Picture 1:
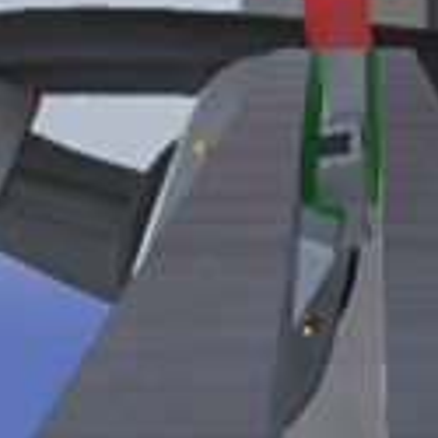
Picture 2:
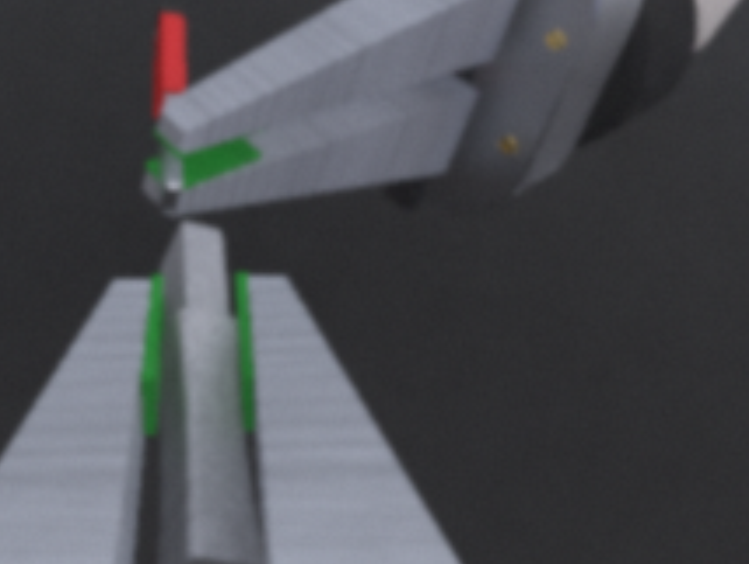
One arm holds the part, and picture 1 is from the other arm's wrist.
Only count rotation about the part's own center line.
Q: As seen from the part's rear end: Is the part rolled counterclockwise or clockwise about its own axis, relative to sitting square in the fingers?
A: clockwise
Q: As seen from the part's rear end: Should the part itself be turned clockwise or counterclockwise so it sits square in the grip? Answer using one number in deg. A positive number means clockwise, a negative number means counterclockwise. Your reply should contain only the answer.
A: -23
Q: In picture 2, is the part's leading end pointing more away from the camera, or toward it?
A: away
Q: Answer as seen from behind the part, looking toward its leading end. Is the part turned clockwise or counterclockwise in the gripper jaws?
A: clockwise
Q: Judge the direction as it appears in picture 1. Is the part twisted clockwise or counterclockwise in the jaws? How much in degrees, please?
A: counterclockwise, 23 deg
